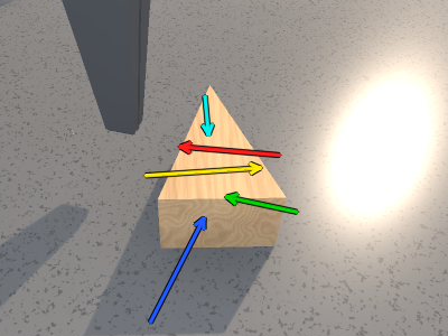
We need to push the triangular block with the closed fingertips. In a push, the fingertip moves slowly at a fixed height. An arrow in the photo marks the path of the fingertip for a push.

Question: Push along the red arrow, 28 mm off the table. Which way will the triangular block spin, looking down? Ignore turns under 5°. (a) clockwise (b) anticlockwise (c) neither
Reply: b
